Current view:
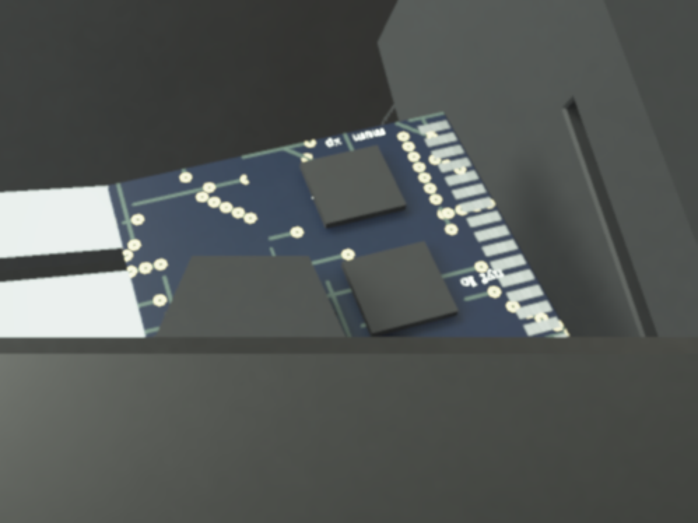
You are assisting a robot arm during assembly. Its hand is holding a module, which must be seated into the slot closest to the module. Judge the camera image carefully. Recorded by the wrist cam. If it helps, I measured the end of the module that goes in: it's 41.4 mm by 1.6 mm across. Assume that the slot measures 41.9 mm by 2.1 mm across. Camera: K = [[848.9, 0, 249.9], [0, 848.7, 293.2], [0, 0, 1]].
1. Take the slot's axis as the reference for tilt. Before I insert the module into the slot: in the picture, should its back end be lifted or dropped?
Lifted

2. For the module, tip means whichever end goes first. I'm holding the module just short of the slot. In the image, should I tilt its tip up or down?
Down

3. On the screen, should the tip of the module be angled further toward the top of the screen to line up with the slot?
No

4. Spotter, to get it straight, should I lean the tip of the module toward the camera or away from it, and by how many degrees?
Away from the camera, 4°

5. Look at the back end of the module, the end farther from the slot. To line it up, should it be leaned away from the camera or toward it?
Toward it

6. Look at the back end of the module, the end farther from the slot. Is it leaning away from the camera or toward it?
Away

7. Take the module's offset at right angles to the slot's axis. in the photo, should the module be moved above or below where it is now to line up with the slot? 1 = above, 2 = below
2

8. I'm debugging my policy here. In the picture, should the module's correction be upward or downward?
Downward

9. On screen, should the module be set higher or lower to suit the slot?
lower

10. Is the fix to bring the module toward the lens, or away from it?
Toward the lens, 1.4 mm.

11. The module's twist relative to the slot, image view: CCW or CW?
CCW

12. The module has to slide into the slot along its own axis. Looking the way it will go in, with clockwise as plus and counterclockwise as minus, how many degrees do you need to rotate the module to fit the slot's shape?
+14°
